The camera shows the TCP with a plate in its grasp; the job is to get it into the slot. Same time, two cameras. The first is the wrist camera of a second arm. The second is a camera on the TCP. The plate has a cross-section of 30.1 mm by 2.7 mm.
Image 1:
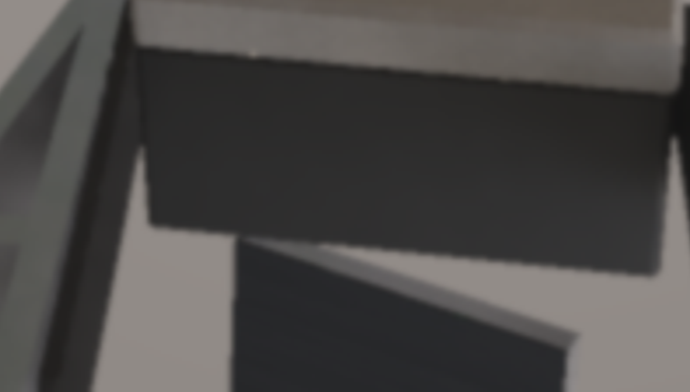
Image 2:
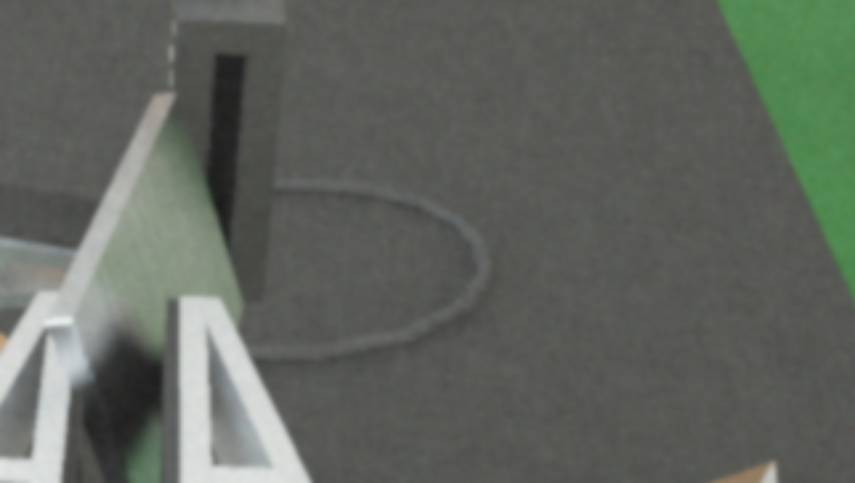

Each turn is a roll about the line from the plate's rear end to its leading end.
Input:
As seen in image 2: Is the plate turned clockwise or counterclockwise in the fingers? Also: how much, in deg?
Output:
19° counterclockwise
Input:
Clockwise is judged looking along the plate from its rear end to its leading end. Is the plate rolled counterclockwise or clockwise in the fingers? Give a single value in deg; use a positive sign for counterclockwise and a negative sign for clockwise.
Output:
19
